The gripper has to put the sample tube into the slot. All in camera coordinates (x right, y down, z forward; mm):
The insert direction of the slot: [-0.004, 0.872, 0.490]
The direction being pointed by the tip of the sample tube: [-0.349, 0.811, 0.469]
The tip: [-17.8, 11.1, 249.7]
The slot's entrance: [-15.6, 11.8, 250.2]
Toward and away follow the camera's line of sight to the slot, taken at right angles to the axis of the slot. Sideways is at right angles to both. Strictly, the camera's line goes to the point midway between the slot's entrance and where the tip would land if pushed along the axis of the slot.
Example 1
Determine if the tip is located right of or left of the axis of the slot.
left
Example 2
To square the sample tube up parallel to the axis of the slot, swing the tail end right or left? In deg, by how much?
20.1 degrees left
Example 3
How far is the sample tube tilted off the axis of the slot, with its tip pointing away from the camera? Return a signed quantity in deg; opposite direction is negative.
2.3
